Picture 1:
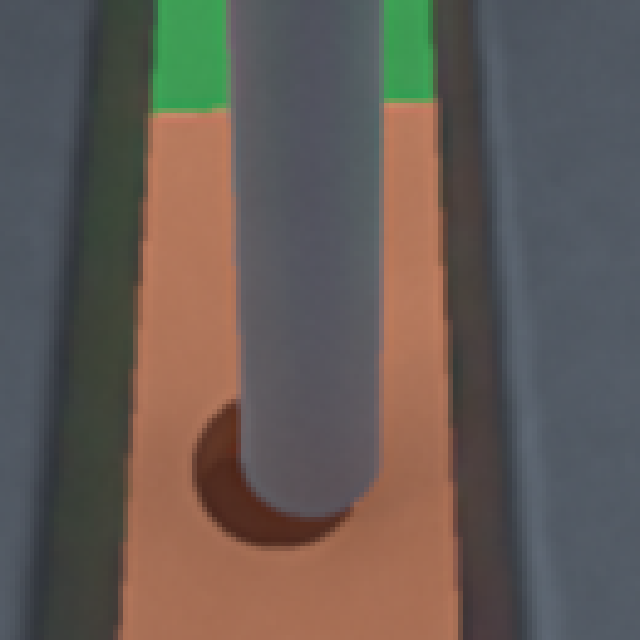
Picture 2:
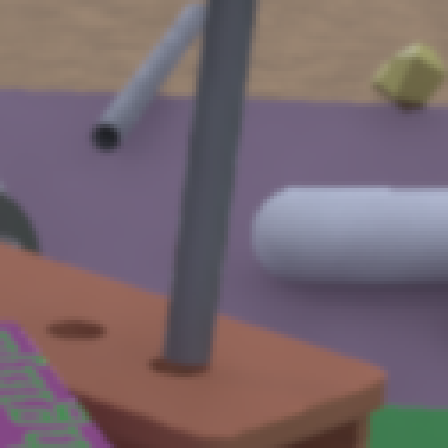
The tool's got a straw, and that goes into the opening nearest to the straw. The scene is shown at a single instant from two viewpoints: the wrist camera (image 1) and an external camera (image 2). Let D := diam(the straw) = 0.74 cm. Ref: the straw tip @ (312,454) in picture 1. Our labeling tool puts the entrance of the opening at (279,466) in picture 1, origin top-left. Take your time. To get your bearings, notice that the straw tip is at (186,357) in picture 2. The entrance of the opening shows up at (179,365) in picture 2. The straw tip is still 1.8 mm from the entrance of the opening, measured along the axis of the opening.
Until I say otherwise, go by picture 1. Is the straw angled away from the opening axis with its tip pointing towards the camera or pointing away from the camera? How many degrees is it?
towards, 7 degrees
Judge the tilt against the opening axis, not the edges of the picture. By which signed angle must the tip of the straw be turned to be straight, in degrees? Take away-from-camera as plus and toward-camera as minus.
+7°
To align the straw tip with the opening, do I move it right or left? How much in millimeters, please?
left, 1.8 mm
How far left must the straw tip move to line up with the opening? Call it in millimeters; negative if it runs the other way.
1.8
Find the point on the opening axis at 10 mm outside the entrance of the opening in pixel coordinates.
(277,364)
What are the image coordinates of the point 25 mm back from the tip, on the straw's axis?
(307,129)
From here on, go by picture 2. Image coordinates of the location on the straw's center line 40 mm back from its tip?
(220,90)
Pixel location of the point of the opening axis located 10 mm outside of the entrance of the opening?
(182,301)
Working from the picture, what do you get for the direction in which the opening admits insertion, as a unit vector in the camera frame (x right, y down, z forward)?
[-0.07, 0.95, 0.30]
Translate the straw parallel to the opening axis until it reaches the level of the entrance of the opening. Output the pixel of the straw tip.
(185,369)
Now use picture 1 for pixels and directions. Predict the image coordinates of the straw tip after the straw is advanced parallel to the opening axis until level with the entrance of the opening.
(312,472)
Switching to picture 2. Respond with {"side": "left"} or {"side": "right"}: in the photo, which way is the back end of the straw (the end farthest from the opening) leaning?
{"side": "right"}
